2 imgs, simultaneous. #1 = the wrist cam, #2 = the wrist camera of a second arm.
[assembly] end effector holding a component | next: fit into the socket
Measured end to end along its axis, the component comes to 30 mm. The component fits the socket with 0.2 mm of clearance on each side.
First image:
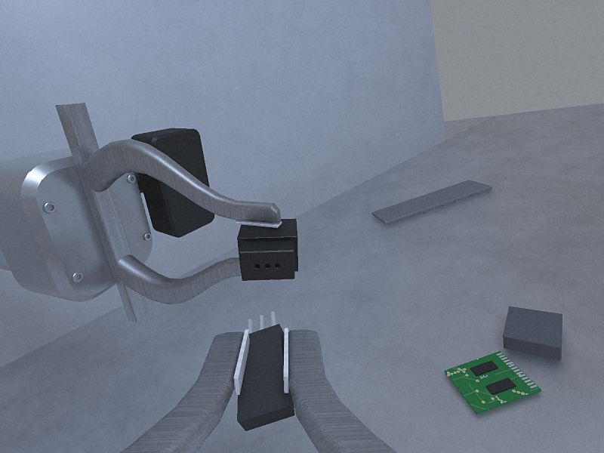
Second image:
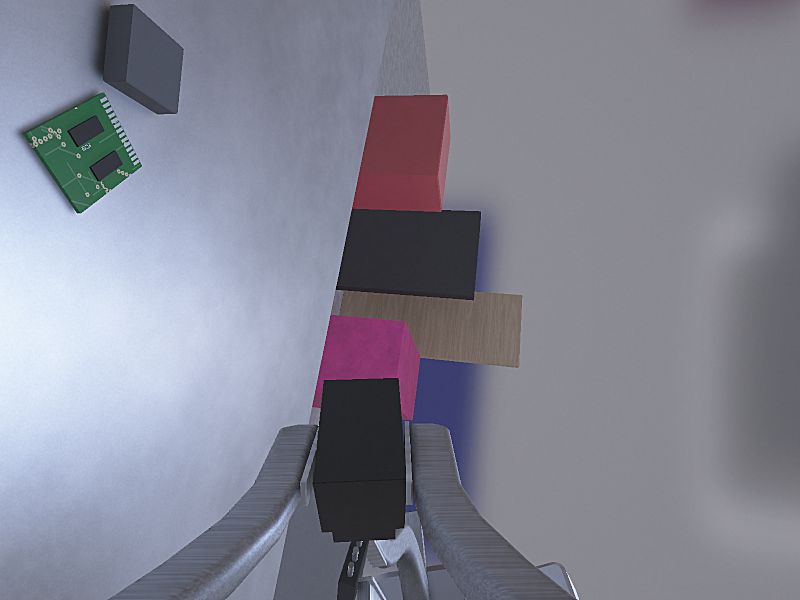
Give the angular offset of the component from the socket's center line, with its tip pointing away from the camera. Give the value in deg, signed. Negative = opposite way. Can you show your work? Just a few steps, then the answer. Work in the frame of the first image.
If it were straight, the component would be seen about 41° from end-on
It's seen about 46° from end-on
Its tail end leans 46 - 41 = 5° away from the camera, so its tip points toward the camera
Answer: -5

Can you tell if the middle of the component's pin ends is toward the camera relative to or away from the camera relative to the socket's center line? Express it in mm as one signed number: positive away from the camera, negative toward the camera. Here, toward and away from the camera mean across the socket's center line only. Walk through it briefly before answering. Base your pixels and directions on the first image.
The first image: tip at [261, 316], socket at [267, 266]
The second image: tip at [356, 549], socket at [364, 495]
Let g be the gap along the axis, d the offset away from the first image's camera, and s the offset to the right in the first image
s ≈ -0.4 mm
In the first image it looks 14.7 mm out along the axis: 0.53 g + 0.85 d = 14.7
In the second image it looks -2.9 mm across the axis (right is positive): -1.0 d - 0.08 s = -2.9
Solving: g = 23.0 mm, d = 2.9 mm
Answer: 2.9

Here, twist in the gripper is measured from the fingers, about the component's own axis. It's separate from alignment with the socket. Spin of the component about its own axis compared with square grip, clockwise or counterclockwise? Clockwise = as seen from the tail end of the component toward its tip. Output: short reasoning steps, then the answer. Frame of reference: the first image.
Across its tip, its midline runs from [248, 321] to [274, 312]
Square in the fingers, that would run from [246, 318] to [275, 315]
So it's rolled about 17° counterclockwise
Answer: counterclockwise

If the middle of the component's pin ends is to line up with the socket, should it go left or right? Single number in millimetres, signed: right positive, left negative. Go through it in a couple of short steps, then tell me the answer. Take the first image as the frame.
Tip at [261, 316], socket at [267, 266]
Gap along the axis ≈ 22.9 mm
Pushed straight in, it lands at [265, 273]
Its miss has a component of 1.2 px left
Scale that way ≈ 2.84 px/mm
Offset = 1.2 / 2.84 = 0.4 mm
Answer: 0.4

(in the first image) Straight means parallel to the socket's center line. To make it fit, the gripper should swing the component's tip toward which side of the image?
Right

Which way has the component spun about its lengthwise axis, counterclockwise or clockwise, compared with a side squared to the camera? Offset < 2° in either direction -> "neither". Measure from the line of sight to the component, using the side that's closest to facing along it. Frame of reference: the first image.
counterclockwise

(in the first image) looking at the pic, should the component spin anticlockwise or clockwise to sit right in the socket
clockwise

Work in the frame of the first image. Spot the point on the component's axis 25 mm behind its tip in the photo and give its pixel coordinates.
[265, 398]

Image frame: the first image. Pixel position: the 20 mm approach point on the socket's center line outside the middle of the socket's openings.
[264, 302]

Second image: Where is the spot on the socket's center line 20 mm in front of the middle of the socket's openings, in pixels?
[367, 539]

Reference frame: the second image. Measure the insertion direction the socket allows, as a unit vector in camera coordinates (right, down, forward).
[0.01, -0.81, -0.59]

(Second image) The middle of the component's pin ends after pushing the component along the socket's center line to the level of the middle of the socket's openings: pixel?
[351, 499]

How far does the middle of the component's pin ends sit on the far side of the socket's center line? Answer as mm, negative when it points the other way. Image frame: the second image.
-0.6

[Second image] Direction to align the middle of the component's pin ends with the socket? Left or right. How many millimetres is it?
right, 2.9 mm

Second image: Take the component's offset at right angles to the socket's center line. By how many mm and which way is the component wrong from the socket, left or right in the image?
2.9 mm left

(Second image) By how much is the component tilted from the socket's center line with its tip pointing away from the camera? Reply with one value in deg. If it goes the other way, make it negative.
-6

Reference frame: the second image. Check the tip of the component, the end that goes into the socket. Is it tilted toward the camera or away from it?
Toward the camera
